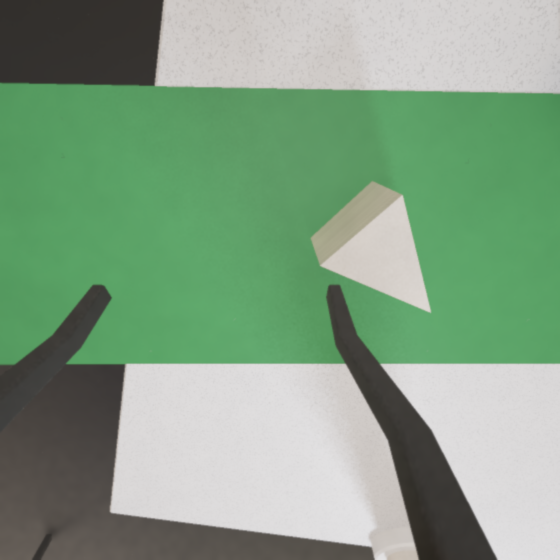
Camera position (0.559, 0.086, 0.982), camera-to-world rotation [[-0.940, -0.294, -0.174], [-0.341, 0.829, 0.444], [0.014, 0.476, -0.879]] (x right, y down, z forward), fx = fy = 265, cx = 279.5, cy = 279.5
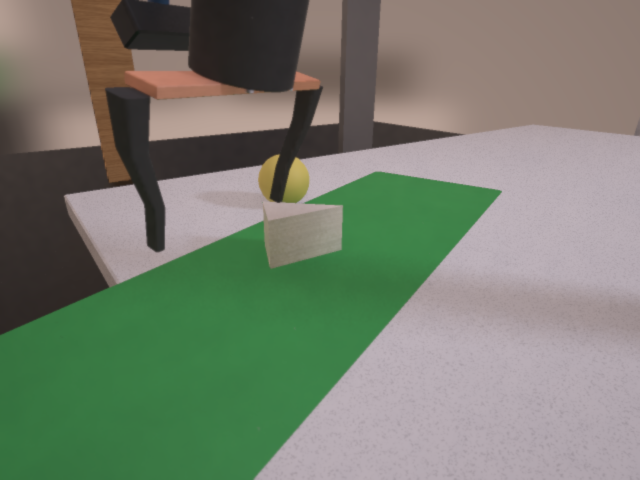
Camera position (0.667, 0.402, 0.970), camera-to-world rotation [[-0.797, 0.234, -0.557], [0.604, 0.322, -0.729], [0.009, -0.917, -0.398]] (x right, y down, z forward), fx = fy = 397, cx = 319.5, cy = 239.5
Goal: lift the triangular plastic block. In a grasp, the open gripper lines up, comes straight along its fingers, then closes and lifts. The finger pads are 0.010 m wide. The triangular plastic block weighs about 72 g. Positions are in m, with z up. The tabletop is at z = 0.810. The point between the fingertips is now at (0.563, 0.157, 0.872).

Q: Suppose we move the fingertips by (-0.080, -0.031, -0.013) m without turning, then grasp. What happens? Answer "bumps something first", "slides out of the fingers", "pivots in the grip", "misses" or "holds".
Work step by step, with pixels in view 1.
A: Open fingertips: (285, 275) and (484, 275)
Their height above the table: 0.049 m
Way in: clear.
Between the pads: nothing. They close 0.004 m short of it.
Answer: misses
